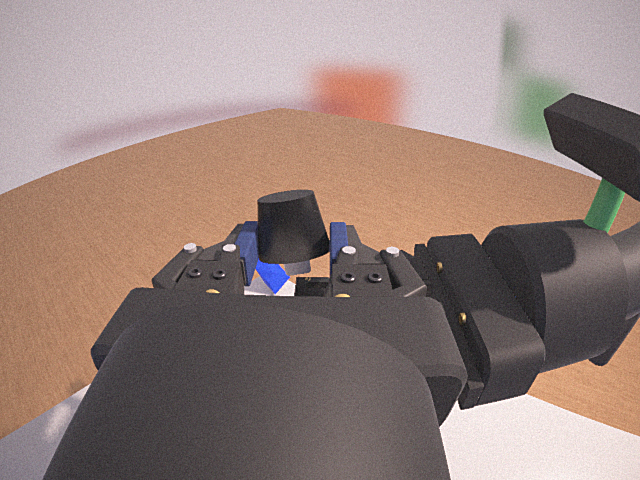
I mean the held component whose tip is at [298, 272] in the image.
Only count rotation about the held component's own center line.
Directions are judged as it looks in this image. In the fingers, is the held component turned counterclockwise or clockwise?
Counterclockwise

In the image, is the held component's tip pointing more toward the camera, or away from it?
Away

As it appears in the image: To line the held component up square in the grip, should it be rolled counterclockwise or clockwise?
Clockwise
